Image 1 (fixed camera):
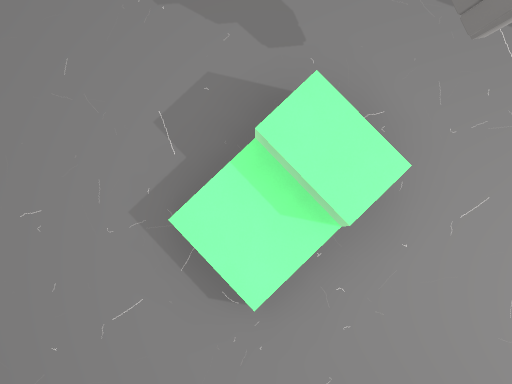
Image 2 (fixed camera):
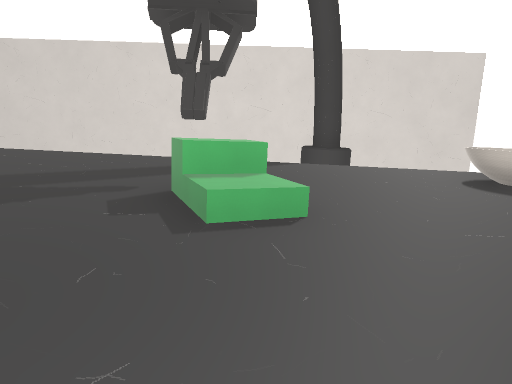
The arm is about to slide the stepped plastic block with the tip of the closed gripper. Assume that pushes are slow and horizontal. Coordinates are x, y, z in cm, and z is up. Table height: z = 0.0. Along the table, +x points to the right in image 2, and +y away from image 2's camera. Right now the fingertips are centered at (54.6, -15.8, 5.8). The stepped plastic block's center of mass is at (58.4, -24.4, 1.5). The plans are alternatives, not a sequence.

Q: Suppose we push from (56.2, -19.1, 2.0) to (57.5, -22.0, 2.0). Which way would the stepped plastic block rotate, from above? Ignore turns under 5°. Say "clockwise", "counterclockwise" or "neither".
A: neither

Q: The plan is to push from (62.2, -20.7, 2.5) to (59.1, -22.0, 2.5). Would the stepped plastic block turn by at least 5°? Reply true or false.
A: true

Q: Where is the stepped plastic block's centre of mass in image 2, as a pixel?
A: (226, 176)
